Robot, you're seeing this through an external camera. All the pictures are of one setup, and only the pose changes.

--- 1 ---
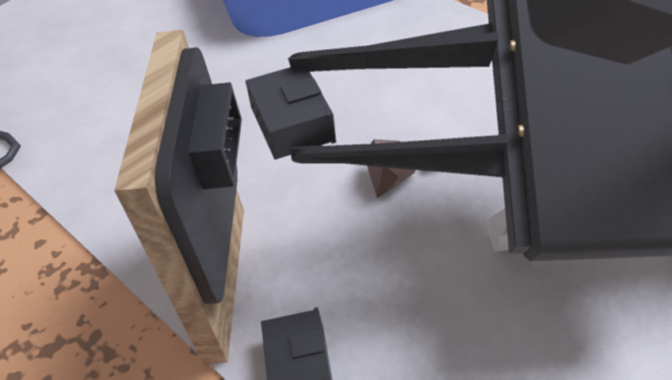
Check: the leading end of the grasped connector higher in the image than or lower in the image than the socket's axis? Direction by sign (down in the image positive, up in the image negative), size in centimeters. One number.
-0.43
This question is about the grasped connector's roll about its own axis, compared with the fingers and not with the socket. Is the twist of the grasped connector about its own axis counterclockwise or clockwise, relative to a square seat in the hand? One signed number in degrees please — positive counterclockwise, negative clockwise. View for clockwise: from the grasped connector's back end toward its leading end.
-29
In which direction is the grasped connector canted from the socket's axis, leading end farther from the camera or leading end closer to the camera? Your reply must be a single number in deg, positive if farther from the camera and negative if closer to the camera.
-17
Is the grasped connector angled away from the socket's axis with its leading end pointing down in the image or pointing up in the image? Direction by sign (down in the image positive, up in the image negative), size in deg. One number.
11
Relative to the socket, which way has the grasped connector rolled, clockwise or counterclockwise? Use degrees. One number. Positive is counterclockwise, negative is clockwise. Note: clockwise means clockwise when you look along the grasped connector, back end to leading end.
1
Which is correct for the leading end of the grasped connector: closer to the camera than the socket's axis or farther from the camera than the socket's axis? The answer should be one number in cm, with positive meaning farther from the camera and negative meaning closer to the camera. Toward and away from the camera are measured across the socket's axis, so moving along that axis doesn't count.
-0.08
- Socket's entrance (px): (232, 133)
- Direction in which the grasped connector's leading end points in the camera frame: [-0.94, 0.30, -0.18]

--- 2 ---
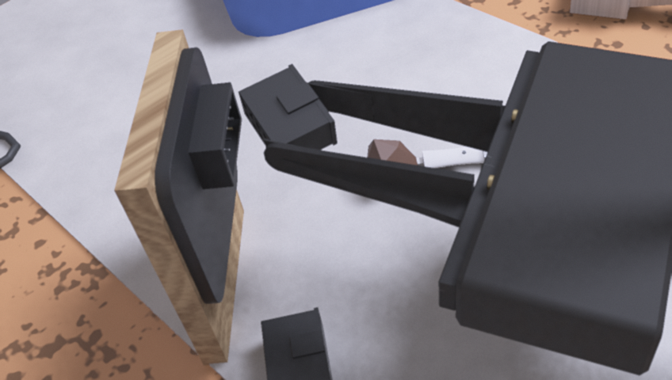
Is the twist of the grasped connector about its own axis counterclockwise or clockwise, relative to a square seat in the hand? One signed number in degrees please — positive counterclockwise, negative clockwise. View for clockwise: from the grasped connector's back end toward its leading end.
14
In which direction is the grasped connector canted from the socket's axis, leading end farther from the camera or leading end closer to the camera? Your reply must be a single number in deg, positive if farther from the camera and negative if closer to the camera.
-20
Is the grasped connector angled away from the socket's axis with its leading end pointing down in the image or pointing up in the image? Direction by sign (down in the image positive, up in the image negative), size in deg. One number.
20
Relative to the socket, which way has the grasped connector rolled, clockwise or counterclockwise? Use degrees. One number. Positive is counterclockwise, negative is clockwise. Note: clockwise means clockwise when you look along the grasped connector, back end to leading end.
11
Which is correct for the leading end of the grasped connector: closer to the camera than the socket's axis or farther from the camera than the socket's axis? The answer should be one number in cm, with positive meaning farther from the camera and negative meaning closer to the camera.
0.30
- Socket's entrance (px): (232, 133)
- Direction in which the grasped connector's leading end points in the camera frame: [-0.87, 0.45, -0.21]

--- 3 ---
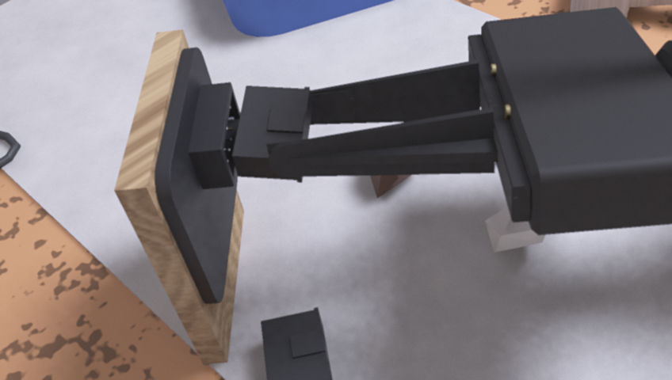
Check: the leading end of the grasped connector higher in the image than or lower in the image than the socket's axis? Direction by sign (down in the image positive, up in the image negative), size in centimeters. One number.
-0.06
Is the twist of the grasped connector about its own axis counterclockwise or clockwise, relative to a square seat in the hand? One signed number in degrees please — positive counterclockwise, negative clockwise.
25
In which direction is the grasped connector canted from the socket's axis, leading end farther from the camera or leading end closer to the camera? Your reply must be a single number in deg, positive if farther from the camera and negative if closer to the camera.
0
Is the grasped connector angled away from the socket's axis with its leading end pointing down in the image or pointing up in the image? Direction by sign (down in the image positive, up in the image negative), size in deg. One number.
-9
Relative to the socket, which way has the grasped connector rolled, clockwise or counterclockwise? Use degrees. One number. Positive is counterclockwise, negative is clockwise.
11
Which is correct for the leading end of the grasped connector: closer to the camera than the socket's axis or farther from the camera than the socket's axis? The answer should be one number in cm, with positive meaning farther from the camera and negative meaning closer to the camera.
-0.26
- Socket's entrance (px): (232, 133)
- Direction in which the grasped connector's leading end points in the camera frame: [-0.99, -0.06, 0.08]

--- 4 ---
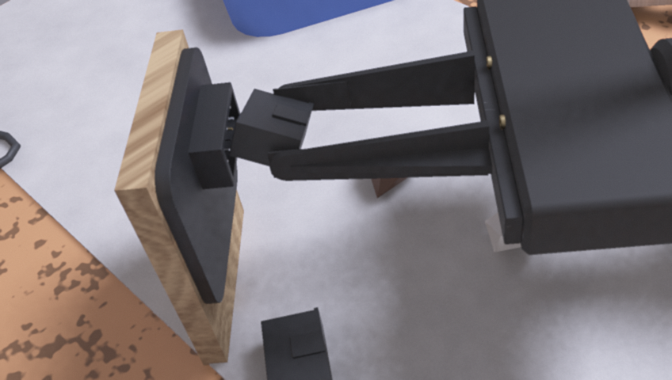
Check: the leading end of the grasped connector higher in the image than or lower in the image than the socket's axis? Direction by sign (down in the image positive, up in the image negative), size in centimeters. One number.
-0.45
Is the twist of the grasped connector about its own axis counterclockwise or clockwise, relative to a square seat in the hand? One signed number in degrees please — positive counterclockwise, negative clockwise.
-16
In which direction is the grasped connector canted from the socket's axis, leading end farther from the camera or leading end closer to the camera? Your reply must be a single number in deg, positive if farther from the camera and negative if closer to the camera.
-5
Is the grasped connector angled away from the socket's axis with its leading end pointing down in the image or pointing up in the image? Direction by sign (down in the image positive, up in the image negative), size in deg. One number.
-21
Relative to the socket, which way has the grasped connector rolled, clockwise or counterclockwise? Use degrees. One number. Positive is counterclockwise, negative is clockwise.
-17
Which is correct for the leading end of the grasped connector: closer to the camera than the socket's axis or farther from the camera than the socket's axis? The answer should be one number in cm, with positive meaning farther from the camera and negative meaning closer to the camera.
0.15
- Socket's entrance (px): (232, 133)
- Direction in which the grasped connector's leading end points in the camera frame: [-0.96, -0.27, -0.03]

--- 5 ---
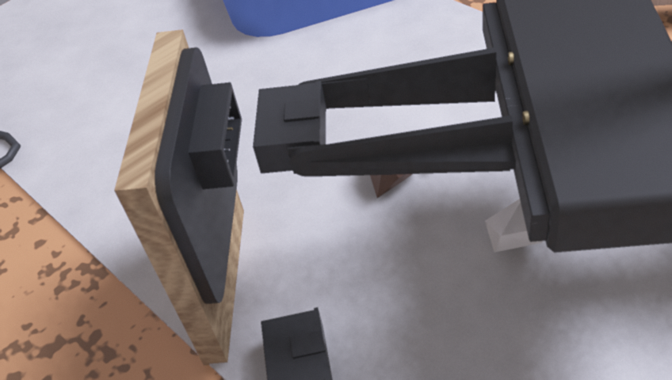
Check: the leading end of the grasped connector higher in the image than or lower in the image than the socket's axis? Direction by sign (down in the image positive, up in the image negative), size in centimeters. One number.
0.00
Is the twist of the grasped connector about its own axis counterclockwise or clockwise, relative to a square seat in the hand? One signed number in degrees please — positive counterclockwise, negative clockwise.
0
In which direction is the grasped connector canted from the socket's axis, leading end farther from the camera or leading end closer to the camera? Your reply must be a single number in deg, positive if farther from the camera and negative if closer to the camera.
0
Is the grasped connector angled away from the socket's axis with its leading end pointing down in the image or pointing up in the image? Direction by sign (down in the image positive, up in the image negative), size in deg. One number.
0
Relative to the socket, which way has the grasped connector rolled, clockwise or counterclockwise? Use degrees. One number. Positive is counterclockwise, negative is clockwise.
0
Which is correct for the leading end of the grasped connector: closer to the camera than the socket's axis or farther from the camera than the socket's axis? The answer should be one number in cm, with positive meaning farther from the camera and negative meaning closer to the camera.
0.00
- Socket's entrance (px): (232, 133)
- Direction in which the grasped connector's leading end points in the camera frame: [-0.99, 0.09, 0.10]

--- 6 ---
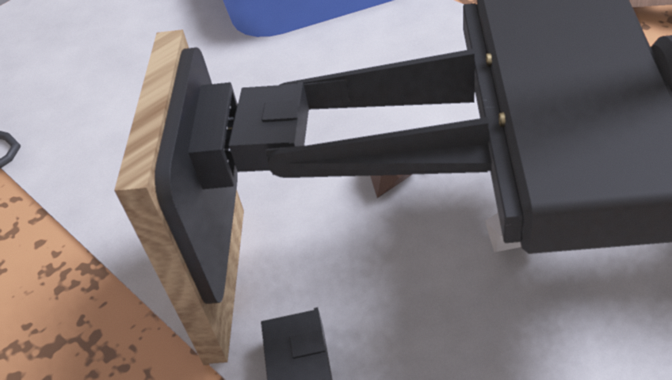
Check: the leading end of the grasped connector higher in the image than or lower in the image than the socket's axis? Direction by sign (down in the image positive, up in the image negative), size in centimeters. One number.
-0.13
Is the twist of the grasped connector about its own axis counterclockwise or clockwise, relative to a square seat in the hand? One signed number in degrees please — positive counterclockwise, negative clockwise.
0
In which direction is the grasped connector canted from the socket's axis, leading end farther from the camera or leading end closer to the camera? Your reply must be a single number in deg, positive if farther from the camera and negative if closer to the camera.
3
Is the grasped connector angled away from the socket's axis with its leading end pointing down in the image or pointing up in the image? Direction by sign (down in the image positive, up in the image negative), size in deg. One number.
-2
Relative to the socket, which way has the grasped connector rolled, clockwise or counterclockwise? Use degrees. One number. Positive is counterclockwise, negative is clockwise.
0
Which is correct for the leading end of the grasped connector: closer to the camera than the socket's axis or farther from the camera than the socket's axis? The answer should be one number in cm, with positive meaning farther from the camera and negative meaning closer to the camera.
0.17
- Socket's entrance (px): (232, 133)
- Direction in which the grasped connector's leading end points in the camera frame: [-0.99, 0.04, 0.14]
